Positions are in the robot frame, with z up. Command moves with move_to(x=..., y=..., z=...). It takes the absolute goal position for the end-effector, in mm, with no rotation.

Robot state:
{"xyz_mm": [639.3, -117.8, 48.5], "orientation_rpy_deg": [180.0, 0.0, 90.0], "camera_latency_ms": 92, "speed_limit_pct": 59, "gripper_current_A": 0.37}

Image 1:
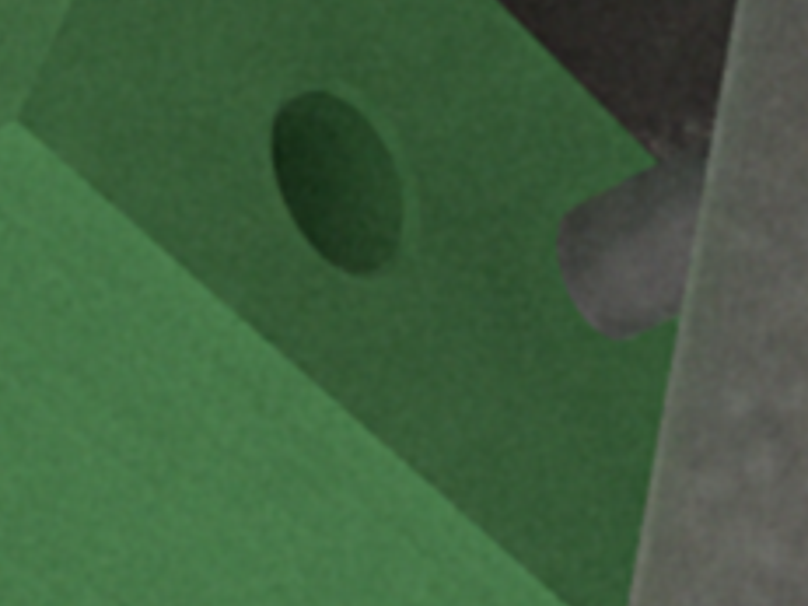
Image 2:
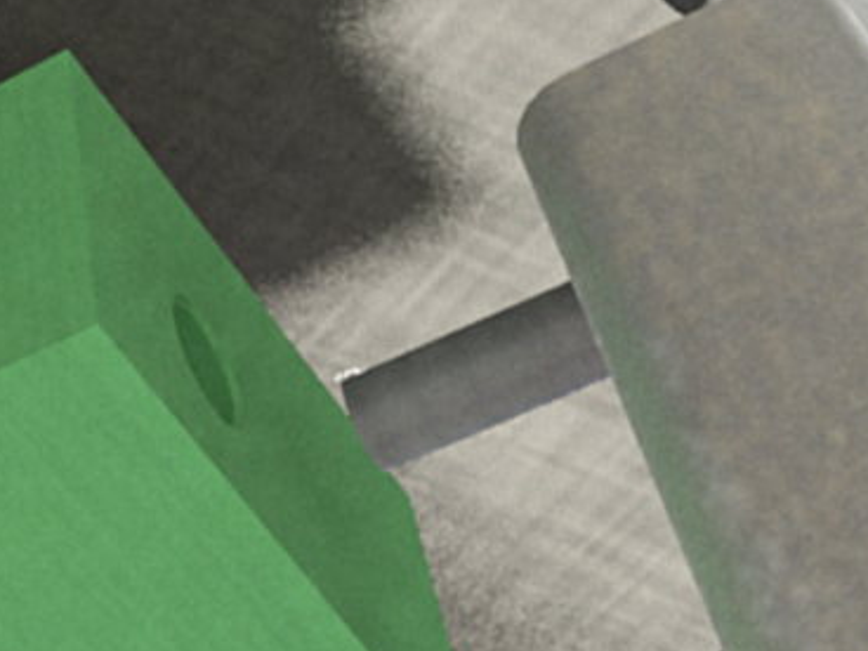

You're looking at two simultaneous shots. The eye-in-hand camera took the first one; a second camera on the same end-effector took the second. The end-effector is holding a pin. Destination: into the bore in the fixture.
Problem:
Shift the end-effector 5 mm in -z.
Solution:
move_to(x=639.3, y=-117.8, z=43.5)
